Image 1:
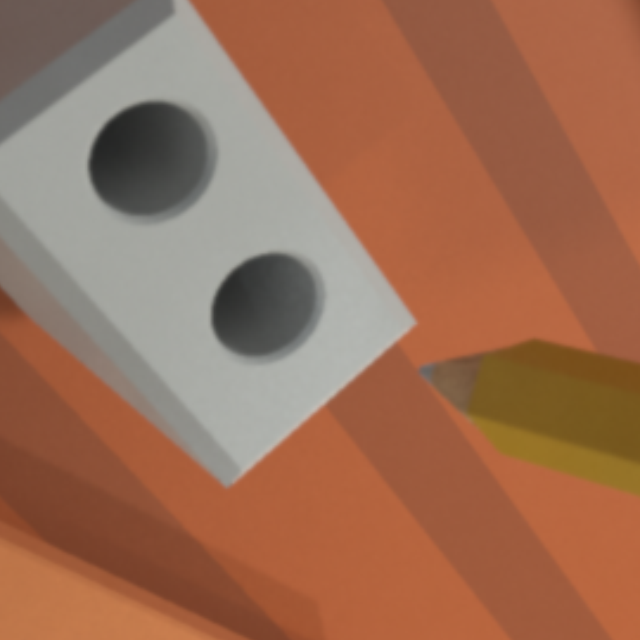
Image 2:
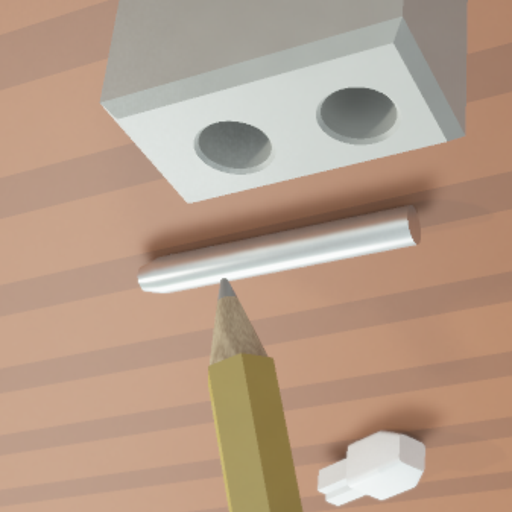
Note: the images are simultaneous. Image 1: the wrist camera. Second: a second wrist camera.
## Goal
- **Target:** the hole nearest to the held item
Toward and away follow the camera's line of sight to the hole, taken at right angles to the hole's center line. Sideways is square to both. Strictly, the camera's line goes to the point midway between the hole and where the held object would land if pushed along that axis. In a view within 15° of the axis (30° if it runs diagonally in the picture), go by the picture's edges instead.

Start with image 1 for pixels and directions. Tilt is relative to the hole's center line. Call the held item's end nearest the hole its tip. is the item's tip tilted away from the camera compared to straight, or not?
yes
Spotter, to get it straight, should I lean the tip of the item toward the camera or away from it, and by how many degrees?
Toward the camera, 10°
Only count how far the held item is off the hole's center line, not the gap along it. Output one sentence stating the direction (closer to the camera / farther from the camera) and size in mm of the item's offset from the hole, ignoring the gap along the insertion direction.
The item is 3 mm farther from the camera.
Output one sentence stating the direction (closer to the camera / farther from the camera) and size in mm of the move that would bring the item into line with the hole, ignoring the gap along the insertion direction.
Move it 3 mm closer to the camera.
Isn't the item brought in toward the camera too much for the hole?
No
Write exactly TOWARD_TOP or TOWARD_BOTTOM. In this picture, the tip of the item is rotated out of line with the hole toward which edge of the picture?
TOWARD_BOTTOM
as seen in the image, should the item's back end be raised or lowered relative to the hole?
it should be lowered.
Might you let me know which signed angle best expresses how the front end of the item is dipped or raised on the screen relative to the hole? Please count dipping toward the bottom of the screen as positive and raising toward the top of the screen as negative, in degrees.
+11°
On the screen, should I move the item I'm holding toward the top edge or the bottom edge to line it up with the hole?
bottom
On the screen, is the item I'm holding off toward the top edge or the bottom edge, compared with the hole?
top
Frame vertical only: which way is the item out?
Toward the top
